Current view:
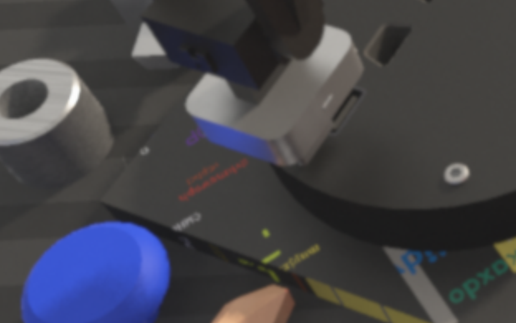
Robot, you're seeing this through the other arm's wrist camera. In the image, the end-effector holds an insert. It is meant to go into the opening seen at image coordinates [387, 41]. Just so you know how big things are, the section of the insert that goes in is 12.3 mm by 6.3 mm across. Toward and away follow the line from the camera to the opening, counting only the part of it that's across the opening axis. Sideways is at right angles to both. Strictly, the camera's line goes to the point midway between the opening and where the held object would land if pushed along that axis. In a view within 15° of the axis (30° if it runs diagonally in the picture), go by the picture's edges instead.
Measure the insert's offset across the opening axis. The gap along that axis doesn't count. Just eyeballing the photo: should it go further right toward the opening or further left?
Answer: It should go further right.

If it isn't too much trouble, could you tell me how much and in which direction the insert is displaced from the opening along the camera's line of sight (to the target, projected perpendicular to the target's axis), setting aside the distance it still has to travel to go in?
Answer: 21 mm toward the camera
